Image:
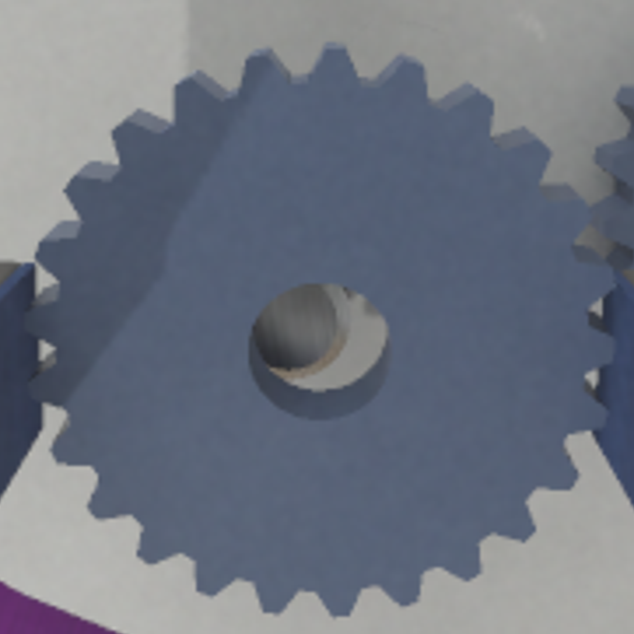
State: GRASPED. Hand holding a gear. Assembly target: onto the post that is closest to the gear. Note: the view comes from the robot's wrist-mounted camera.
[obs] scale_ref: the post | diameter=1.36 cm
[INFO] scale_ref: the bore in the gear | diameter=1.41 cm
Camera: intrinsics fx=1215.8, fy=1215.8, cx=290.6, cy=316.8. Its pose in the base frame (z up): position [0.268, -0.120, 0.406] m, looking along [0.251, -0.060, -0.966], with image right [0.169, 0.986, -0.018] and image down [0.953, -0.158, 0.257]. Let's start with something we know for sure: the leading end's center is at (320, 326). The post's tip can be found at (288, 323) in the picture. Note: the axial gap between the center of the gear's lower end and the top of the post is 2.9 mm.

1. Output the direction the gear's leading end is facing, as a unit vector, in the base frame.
[-0.02, 0.01, -1.00]
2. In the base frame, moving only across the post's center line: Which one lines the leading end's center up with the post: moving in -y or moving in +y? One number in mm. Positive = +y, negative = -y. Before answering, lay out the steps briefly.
Move right ≈ -3.4 mm, along [0.19, 0.98, 0.00]
Move away from the camera ≈ 0.5 mm, along [0.98, -0.19, 0.00]
y: -3.4 × 0.98 + 0.5 × -0.19 = -3.4 mm
Answer: -3.4
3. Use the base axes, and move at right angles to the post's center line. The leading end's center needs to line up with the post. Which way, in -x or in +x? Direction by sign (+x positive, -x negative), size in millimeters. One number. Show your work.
Move right ≈ -3.4 mm, along [0.19, 0.98, 0.00]
Move away from the camera ≈ 0.5 mm, along [0.98, -0.19, 0.00]
x: -3.4 × 0.19 + 0.5 × 0.98 = -0.2 mm
Answer: -0.2
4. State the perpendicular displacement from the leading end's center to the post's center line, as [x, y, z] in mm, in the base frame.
[-0.1, -3.4, 0.0]
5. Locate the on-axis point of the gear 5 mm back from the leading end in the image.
(320, 340)
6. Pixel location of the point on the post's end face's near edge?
(289, 275)
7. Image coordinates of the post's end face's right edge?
(337, 324)
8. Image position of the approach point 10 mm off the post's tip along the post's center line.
(286, 349)
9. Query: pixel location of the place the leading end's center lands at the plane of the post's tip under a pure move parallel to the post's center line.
(319, 319)
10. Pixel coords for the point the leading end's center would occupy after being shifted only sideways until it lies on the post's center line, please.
(287, 330)
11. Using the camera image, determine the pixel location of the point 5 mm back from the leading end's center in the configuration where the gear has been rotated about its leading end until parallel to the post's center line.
(320, 339)
